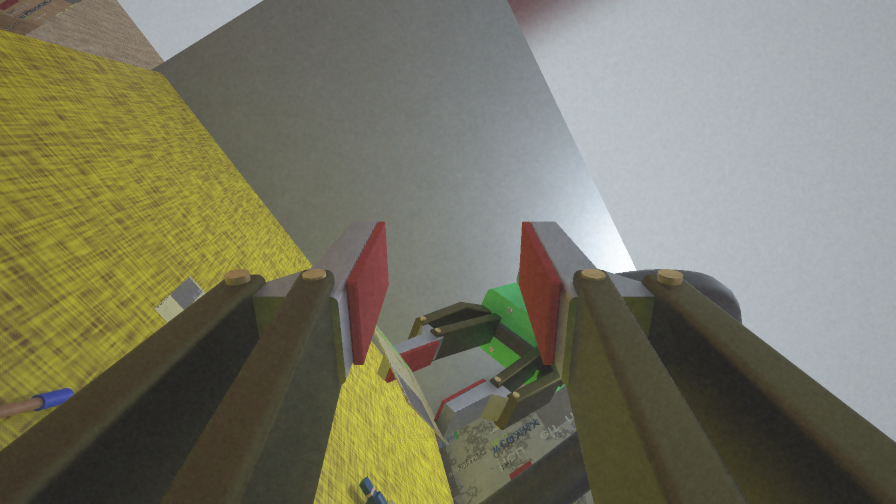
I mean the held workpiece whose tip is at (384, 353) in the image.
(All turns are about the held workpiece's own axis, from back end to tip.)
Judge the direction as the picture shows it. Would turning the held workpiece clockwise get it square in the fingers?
No
